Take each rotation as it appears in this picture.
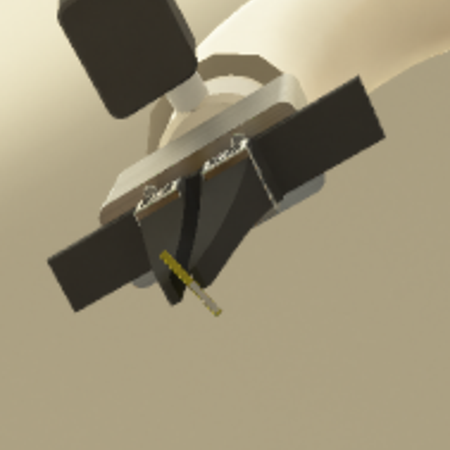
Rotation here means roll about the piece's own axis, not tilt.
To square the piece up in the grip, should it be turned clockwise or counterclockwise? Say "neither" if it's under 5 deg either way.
clockwise
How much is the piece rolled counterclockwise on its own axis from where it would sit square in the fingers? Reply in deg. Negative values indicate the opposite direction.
+17.7
